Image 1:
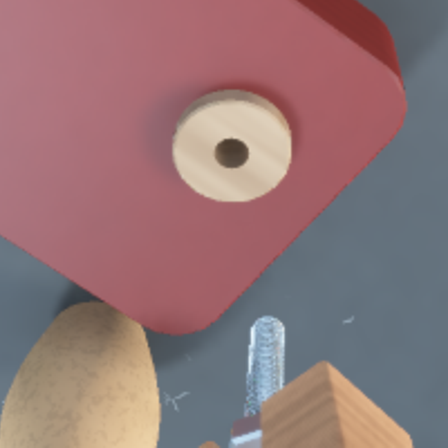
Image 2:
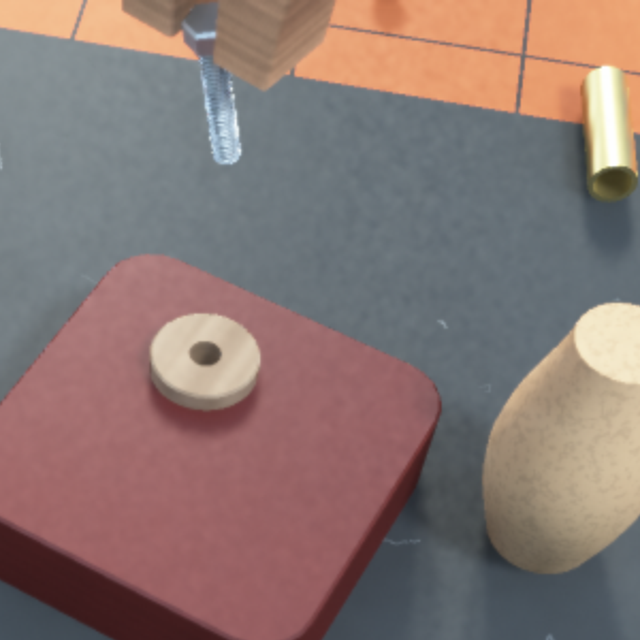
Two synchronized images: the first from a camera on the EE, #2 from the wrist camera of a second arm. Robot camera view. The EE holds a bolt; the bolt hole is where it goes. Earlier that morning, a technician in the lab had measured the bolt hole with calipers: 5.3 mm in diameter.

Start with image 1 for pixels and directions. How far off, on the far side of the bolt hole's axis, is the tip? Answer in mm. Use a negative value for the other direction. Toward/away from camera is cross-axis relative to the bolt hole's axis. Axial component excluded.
+1
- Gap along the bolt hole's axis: 36 mm
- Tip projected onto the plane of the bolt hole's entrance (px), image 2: (207, 327)
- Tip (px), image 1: (268, 330)
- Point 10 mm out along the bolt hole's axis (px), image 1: (229, 193)
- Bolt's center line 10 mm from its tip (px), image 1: (265, 379)
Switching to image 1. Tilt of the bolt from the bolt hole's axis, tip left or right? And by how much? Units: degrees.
Right, 2 degrees
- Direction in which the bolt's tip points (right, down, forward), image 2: [0.17, 0.45, 0.88]
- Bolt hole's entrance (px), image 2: (205, 353)
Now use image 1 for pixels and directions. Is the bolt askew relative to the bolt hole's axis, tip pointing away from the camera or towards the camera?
Away
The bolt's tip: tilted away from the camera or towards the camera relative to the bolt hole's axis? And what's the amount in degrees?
Away, 11 degrees
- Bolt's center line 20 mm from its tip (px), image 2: (211, 43)
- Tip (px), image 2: (226, 155)
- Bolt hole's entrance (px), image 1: (231, 153)
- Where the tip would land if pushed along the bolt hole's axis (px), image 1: (268, 160)
